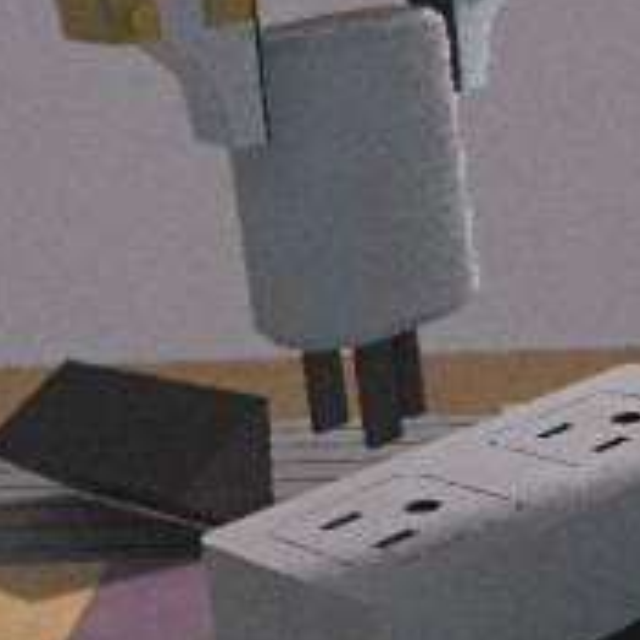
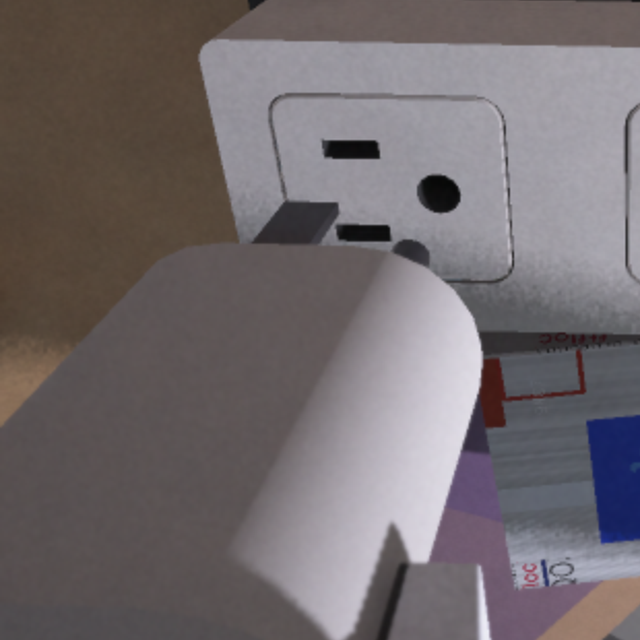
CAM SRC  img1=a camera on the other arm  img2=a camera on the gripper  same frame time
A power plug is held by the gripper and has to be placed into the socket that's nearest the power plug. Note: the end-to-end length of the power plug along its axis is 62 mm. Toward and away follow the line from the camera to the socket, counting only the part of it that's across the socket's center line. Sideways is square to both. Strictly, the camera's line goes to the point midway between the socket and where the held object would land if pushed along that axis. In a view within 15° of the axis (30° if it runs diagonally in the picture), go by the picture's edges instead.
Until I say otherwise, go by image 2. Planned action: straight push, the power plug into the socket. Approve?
Yes. It's lined up and straight, so guide it straight in.
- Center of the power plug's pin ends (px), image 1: (383, 426)
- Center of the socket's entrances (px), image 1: (393, 518)
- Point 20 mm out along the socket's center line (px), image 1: (377, 390)
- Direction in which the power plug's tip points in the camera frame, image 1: [0.13, 0.99, 0.10]
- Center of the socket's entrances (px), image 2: (395, 193)
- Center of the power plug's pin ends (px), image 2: (363, 252)
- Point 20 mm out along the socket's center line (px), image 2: (348, 273)
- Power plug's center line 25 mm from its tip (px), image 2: (285, 387)
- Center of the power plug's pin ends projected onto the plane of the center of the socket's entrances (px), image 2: (395, 196)
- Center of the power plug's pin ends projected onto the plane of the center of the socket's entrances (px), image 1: (396, 519)
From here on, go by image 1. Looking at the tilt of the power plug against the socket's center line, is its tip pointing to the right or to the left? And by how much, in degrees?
0°
